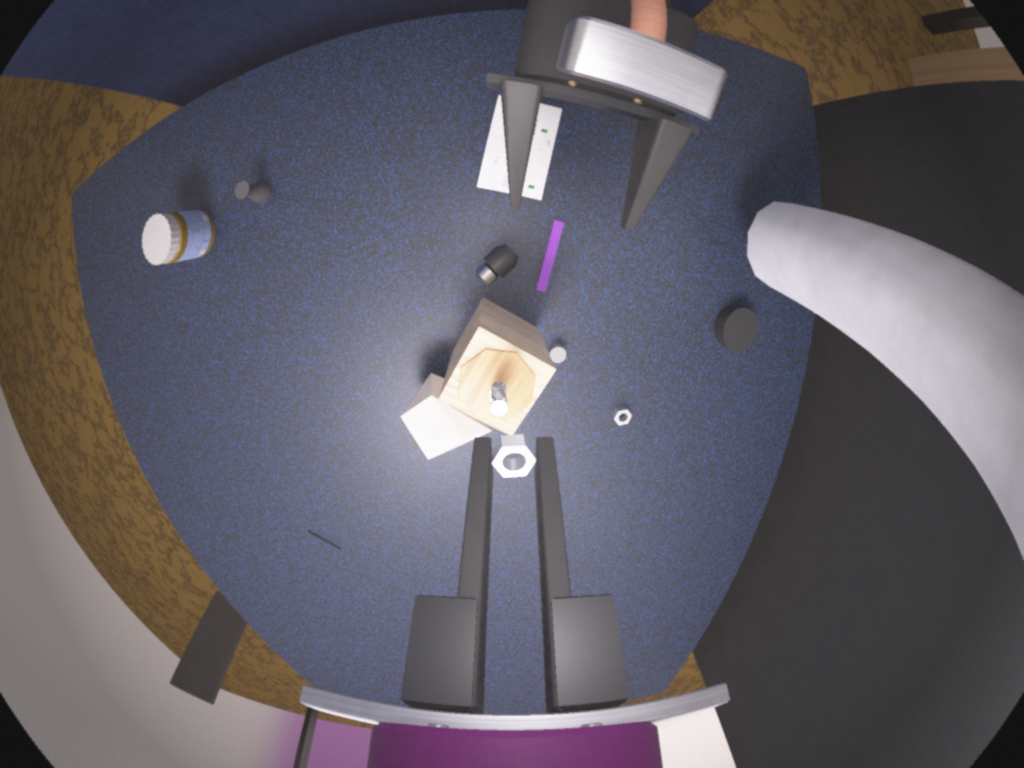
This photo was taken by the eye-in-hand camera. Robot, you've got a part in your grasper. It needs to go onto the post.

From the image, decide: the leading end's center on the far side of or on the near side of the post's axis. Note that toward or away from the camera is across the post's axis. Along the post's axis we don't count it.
Near side
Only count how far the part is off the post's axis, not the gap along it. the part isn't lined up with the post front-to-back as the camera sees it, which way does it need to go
back, away from the camera
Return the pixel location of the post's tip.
(499, 408)
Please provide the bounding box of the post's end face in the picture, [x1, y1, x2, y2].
[490, 400, 507, 415]
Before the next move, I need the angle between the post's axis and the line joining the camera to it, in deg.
27
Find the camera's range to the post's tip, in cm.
20.6 cm
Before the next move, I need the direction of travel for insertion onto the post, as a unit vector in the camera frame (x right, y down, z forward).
[-0.05, -0.39, 0.92]
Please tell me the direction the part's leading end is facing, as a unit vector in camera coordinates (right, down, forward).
[-0.08, -0.46, 0.88]
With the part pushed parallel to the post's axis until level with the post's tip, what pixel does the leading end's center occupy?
(507, 400)
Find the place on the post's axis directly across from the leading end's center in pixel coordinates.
(501, 458)
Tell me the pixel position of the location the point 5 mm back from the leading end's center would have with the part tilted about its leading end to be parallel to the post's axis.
(513, 456)
